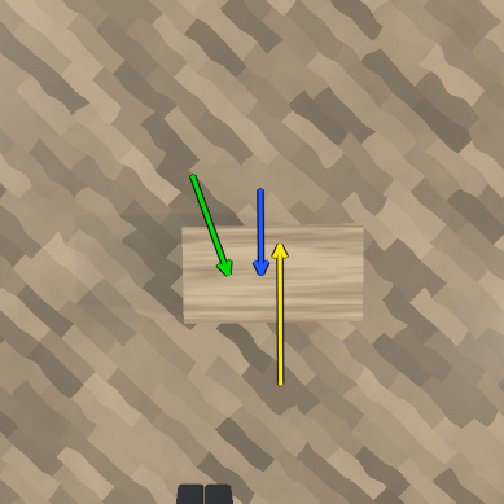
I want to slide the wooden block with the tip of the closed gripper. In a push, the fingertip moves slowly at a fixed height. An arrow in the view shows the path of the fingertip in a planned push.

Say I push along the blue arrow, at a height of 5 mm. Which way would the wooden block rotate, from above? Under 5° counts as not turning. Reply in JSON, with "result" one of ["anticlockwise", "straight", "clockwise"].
{"result": "straight"}

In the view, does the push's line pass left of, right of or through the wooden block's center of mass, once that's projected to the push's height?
Through it

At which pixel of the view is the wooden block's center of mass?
(265, 274)

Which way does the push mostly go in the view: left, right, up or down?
down

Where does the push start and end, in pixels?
From (260, 190) to (261, 273)
